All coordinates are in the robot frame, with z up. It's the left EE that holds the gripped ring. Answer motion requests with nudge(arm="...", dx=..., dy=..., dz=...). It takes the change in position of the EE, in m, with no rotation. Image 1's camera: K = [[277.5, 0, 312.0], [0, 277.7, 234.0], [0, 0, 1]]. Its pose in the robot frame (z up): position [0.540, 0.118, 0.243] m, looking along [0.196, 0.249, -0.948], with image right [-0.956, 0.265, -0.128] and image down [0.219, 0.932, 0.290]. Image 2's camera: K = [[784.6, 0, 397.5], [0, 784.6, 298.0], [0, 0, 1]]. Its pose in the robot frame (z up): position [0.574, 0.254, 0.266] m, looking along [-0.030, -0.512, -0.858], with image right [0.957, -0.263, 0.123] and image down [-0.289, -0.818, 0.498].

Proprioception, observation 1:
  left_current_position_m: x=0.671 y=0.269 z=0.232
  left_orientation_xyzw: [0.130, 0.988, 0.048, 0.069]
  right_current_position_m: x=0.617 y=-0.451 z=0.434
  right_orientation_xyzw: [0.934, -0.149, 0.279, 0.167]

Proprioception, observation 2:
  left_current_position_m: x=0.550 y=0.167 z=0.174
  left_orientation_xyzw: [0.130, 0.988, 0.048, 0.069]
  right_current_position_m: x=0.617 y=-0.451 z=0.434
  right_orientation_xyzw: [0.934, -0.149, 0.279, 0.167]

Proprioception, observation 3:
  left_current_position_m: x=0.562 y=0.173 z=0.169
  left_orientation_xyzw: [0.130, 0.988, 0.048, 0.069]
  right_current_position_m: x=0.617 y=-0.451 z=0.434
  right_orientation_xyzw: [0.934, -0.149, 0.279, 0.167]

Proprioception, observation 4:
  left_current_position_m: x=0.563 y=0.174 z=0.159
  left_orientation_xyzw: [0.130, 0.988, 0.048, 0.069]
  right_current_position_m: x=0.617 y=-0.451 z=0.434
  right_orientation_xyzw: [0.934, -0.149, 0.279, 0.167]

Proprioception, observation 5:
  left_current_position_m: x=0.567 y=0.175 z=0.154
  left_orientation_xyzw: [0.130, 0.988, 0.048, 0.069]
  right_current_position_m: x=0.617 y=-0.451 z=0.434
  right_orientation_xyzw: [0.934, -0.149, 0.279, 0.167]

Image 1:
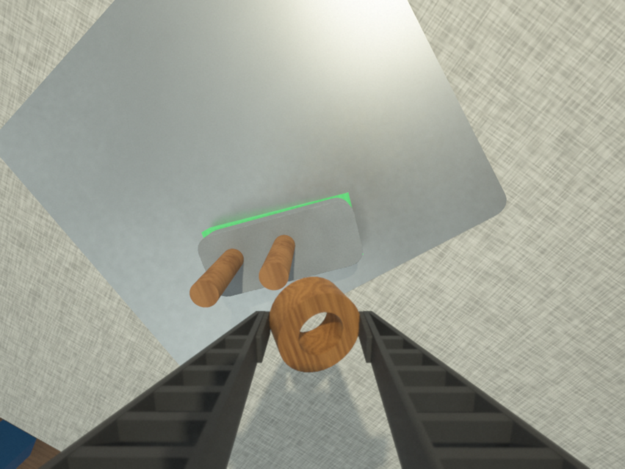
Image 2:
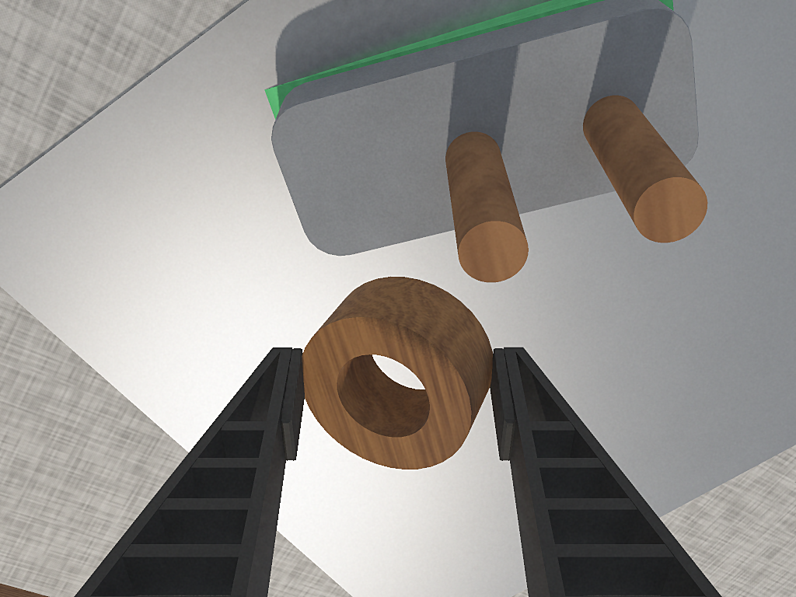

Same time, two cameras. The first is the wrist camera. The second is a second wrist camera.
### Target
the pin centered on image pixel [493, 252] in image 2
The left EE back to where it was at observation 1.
nudge(arm="left", dx=0.104, dy=0.094, dz=0.078)
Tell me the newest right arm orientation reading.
[0.934, -0.149, 0.279, 0.167]
